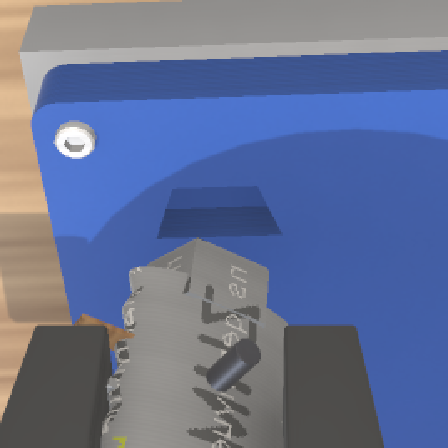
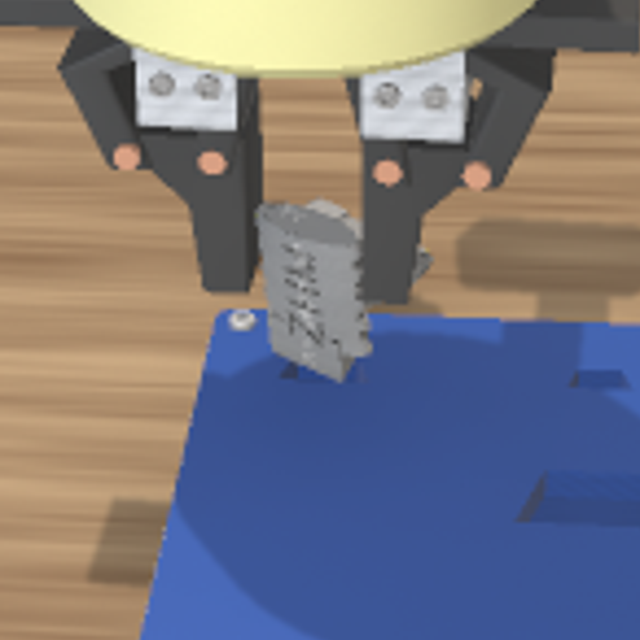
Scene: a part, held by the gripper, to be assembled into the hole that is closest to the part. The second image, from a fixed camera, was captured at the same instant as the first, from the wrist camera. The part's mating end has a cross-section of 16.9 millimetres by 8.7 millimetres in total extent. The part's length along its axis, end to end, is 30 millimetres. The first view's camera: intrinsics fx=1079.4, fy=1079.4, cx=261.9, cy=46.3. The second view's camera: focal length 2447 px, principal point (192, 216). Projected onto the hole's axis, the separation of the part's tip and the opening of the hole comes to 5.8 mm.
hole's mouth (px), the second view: (325, 367)
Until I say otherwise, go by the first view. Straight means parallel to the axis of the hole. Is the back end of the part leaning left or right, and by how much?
Left, 3°
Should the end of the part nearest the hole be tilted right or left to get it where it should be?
left
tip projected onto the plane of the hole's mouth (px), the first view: (218, 238)
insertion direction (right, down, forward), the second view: [0.04, 0.86, 0.50]
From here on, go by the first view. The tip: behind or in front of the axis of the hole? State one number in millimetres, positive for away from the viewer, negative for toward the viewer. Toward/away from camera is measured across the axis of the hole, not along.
+4.8
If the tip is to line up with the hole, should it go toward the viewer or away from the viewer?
toward
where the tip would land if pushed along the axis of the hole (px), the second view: (322, 381)
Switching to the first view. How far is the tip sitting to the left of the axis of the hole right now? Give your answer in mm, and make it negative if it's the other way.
-0.4
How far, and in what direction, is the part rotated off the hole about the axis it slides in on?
34 degrees clockwise
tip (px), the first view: (217, 269)
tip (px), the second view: (321, 355)
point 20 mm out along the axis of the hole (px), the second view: (324, 277)
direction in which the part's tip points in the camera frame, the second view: [0.12, 0.81, 0.57]
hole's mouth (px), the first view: (217, 212)
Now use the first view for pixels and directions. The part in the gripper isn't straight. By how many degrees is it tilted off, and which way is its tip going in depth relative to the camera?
6°, tip toward the camera
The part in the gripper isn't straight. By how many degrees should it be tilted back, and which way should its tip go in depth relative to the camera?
6°, tip away from the camera
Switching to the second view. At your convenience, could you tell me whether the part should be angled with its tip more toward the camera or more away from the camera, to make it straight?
Toward
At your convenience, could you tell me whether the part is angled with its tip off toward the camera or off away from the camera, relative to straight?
Away
